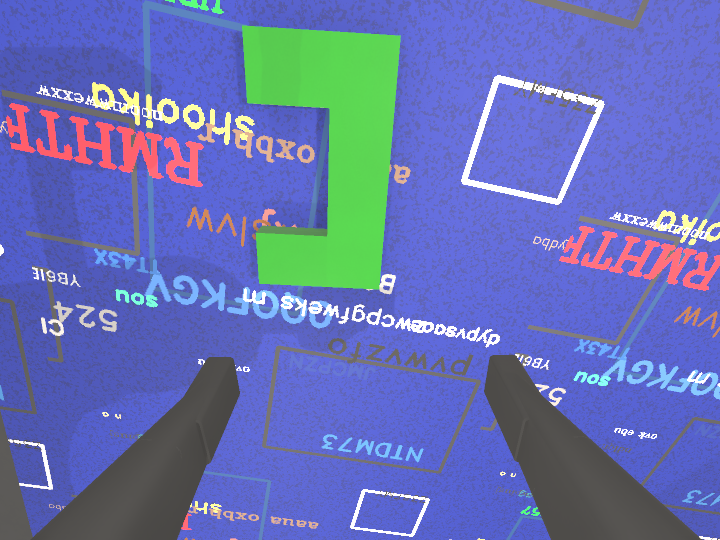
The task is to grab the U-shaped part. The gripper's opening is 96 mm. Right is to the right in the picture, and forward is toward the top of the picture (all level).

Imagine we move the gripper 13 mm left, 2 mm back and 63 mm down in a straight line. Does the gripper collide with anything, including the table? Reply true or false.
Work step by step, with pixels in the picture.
Path of the gripper's tip: [361, 375] to [338, 300]
Height above the table: 74 mm to 12 mm
Nothing is in the way.
Answer: false
